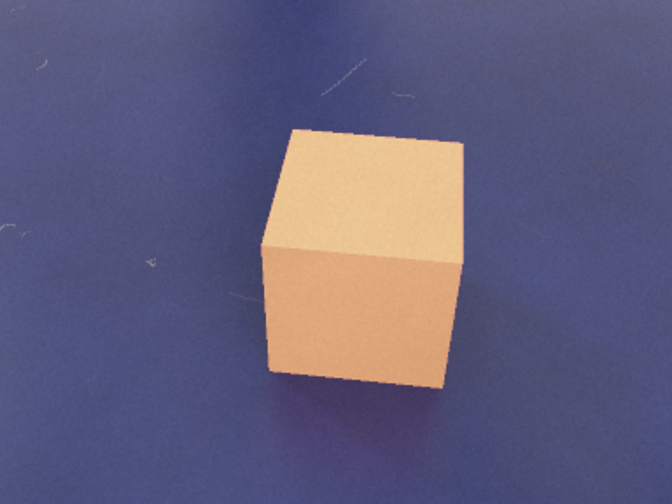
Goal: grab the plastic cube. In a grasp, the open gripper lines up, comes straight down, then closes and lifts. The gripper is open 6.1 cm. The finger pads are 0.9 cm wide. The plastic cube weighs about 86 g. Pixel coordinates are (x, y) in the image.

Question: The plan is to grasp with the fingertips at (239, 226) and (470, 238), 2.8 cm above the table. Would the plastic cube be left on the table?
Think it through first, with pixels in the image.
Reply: Way in: clear.
The fingers overlap it by 1.7 cm from their tips.
Width at the pads: 4.5 cm
Once gripped, the pads press on it head-on.
Weight: about 86 g
Center of mass: (366, 256), 0.3 cm horizontally from the middle of where it's gripped
The pads can hold that.
Answer: No.
